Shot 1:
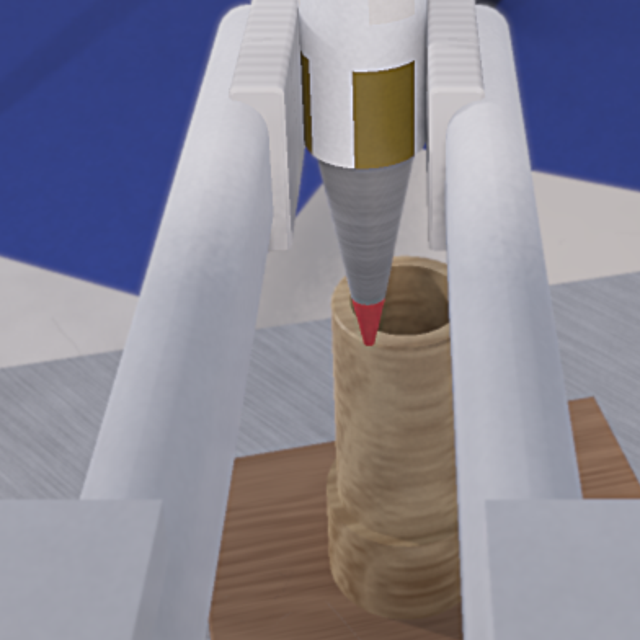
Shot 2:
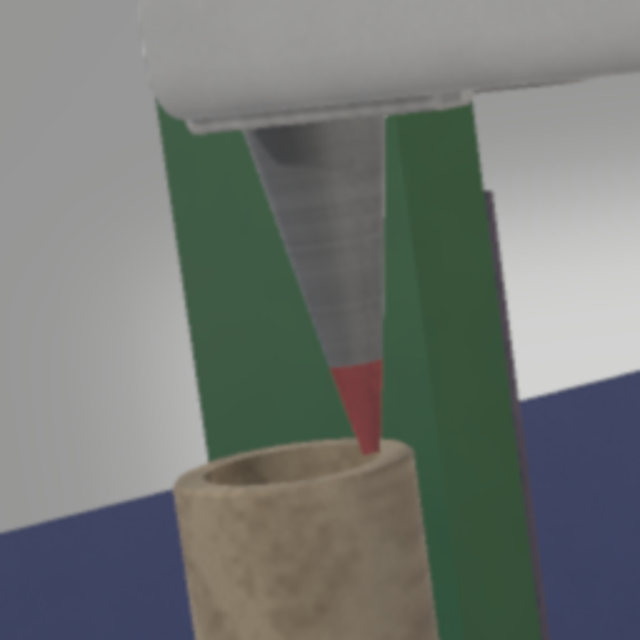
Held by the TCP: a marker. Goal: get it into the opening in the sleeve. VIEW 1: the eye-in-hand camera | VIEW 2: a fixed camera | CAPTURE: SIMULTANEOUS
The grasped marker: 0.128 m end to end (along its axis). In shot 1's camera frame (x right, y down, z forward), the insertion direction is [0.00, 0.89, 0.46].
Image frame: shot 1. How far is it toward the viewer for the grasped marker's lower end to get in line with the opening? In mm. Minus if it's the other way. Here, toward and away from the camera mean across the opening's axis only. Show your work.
Shot 1: bottom at (369, 342), opening at (405, 299)
Shot 2: bottom at (371, 452), opening at (292, 464)
Let g be the gap along the axis, d the offset away from shot 1's camera, and s the offset to the right in shot 1
s ≈ -6.2 mm
In shot 1 it looks -6.9 mm out along the axis: 0.78 g + 0.62 d + 0.01 s = -6.9
In shot 2 it looks 8.0 mm across the axis (right is positive): -0.82 d + 0.57 s = 8.0
Solving: g = 2.4 mm, d = -14.1 mm
So: -14.1
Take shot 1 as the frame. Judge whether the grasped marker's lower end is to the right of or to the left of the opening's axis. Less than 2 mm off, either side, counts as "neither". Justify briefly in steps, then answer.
Bottom at (369, 342), opening at (405, 299)
Gap along the axis ≈ 2.4 mm
Pushed straight in, it lands at (369, 354)
Its miss has a component of 36.9 px to the left
Scale that way ≈ 5.99 px/mm
Offset = 36.9 / 5.99 = 6.2 mm
So: Left
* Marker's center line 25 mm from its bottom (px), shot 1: (366, 210)
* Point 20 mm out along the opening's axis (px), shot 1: (405, 202)
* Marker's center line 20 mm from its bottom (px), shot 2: (338, 258)
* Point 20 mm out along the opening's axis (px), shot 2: (267, 279)
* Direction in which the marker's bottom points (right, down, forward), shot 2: [0.16, 0.98, 0.12]
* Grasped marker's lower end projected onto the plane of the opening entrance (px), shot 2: (374, 476)
